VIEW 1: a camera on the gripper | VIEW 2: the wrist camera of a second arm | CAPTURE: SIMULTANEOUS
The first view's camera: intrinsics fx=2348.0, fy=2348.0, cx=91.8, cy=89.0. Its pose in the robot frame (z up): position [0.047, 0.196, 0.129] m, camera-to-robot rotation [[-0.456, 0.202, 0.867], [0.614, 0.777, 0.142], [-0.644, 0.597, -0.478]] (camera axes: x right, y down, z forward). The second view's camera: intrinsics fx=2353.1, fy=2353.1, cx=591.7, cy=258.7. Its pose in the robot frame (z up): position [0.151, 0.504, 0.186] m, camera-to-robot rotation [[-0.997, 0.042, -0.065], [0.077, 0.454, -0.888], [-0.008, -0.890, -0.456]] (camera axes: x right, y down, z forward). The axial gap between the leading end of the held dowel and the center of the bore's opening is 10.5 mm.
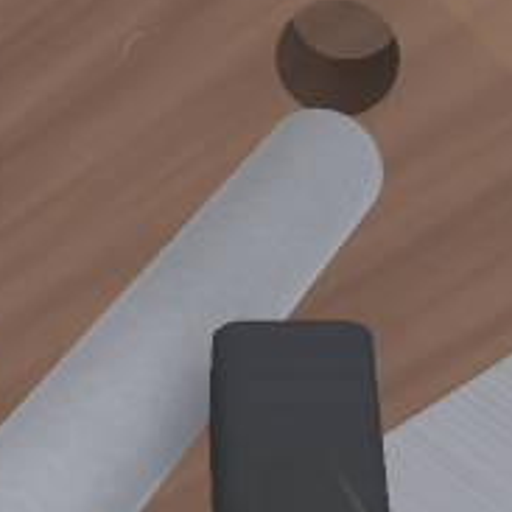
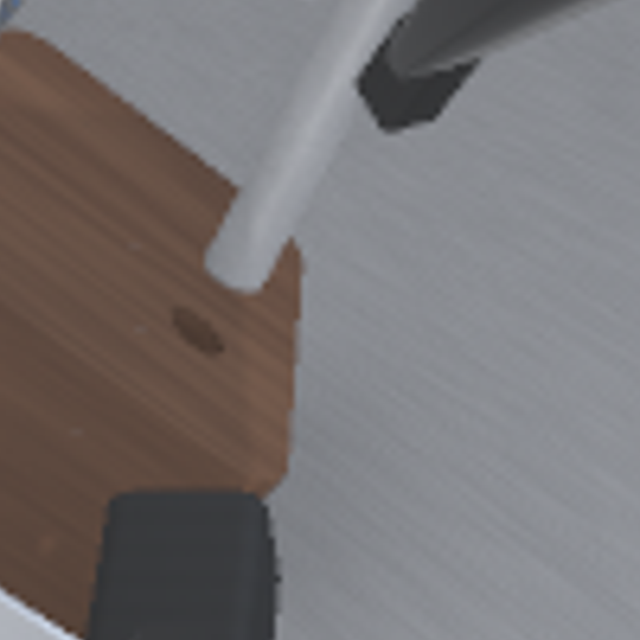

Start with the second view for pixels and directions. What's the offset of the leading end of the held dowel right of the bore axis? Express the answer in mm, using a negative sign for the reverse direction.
-1.7
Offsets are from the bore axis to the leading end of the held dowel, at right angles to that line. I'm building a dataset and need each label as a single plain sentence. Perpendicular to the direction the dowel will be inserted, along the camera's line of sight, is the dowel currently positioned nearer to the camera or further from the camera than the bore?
It is positioned nearer to the camera.
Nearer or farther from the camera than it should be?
nearer
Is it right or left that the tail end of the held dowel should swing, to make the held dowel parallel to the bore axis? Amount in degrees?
14 degrees right
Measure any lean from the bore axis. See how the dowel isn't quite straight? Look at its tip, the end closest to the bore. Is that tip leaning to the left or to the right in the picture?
Right
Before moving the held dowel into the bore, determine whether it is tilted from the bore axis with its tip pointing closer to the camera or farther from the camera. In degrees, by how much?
2 degrees closer
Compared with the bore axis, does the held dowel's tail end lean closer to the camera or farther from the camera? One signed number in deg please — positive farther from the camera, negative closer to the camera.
2
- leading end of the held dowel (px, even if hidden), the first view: (325, 163)
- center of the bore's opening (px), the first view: (337, 58)
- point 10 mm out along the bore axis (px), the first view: (330, 99)
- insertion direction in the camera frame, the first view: [0.15, -0.29, 0.95]
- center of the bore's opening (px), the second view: (197, 331)
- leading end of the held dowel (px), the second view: (230, 277)
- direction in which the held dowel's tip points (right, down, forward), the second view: [-0.49, 0.83, 0.27]
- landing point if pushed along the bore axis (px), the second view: (178, 331)
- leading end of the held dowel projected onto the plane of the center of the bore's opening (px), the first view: (334, 116)
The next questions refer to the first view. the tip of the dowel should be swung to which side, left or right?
left
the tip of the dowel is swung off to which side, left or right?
right
